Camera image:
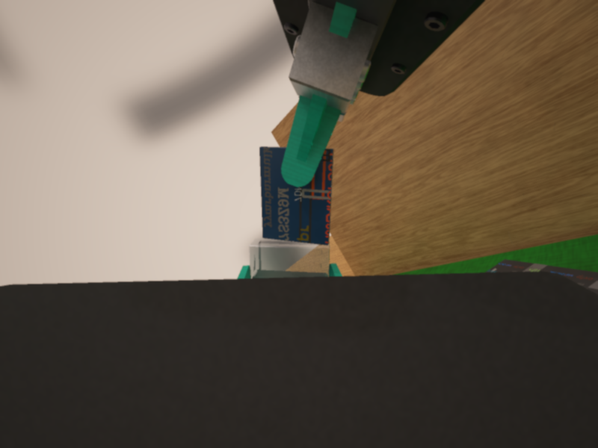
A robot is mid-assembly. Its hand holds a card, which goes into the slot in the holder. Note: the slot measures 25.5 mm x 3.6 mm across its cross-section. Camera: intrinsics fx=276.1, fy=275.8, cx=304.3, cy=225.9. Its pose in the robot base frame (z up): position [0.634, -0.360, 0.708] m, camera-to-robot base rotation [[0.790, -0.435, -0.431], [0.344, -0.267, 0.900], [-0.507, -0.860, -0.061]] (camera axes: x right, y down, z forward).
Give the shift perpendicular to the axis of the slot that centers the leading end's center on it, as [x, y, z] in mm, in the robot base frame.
[-6.0, 11.5, 3.2]

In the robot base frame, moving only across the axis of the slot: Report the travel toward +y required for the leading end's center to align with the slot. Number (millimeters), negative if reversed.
11.5

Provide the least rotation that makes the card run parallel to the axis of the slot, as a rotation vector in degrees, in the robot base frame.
[-4, -2, 3]

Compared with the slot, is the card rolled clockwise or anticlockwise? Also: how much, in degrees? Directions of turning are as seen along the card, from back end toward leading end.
9.1 deg clockwise

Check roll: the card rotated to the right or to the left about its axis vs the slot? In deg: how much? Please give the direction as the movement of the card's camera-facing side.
9.1 deg left

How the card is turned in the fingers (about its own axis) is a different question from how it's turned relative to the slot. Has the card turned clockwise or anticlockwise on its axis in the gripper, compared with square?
clockwise

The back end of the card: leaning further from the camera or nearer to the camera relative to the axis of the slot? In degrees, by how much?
5.5 deg nearer

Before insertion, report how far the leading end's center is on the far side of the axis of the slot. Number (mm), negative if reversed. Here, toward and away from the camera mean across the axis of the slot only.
-13.2

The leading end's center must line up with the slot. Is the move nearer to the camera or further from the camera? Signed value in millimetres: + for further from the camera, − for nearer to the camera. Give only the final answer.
13.2

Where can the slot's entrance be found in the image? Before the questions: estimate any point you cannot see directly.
[290, 243]

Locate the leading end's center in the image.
[295, 240]

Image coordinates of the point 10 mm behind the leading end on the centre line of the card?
[295, 214]

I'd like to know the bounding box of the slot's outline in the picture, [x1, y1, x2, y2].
[258, 240, 321, 245]

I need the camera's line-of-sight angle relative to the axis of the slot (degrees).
72.5

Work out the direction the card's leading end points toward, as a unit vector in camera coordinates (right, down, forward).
[-0.02, 0.94, 0.33]

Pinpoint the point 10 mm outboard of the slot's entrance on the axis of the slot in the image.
[290, 218]

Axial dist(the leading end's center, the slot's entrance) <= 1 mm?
no

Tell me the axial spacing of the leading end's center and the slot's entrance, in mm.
5.0

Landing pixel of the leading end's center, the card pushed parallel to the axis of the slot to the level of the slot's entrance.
[295, 254]

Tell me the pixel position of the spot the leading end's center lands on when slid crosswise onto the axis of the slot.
[290, 231]
